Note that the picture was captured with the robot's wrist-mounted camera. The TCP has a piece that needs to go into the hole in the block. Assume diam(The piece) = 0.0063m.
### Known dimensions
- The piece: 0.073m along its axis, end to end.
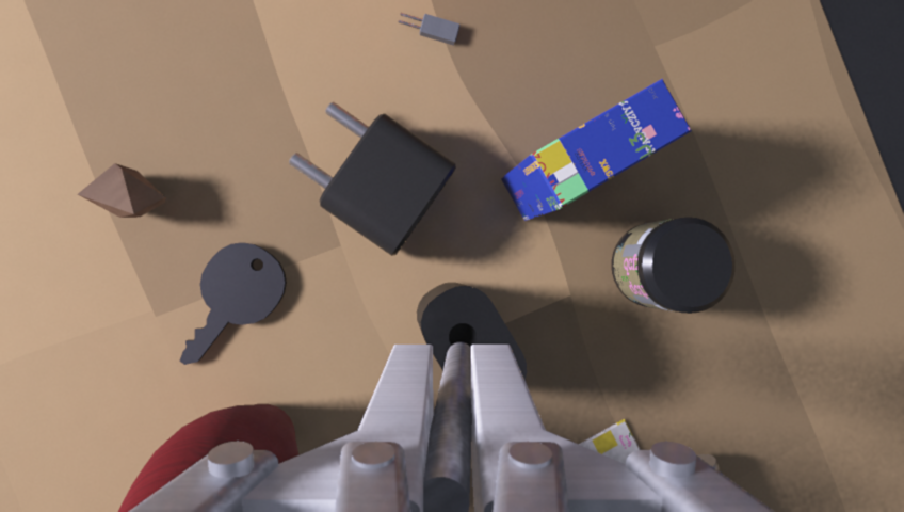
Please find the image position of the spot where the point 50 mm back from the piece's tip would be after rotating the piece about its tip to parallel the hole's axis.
[494, 404]
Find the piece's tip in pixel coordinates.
[460, 356]
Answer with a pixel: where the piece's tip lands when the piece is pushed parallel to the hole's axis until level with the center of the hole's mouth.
[451, 343]
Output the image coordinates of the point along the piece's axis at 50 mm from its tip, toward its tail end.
[450, 431]
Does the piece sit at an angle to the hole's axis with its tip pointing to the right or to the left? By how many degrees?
Right, 8°
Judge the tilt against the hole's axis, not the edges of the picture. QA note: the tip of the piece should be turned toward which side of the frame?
Left
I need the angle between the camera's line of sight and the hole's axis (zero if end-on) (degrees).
9°
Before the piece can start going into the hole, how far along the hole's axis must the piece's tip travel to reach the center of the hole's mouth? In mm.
Unclear when looking along the axis: roughly 18 to 36 mm. A side view would help.
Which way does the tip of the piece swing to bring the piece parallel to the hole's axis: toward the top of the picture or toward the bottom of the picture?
Down
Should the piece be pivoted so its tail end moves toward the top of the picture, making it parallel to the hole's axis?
Yes
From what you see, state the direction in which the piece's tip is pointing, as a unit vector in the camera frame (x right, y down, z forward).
[0.04, -0.07, 1.00]
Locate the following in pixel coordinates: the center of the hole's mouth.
[462, 337]
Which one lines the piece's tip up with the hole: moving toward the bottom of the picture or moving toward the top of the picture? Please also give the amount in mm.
Up, 2 mm
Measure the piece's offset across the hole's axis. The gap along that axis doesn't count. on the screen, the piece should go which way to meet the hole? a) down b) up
b
